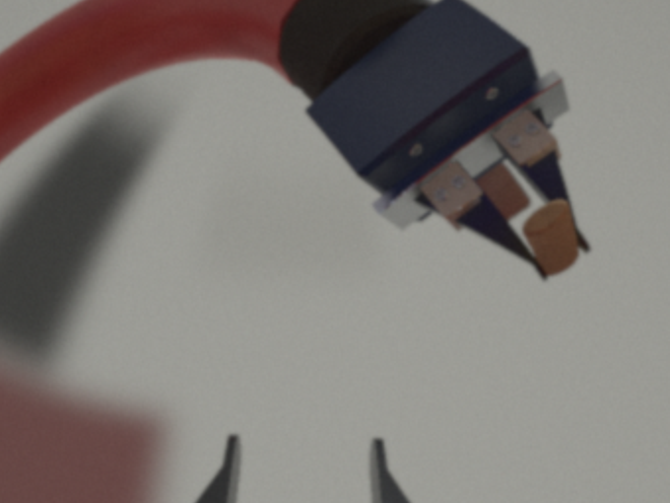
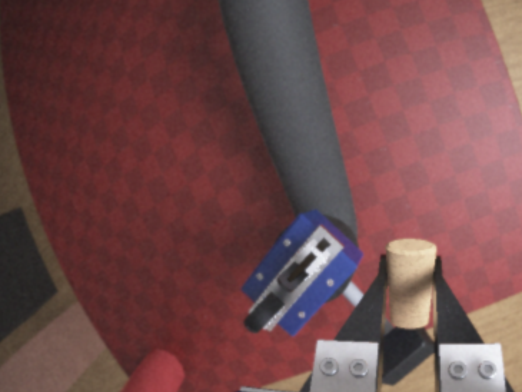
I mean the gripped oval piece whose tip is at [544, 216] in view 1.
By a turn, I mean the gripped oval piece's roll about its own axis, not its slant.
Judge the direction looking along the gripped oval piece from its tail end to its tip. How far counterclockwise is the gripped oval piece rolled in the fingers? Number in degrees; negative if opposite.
0
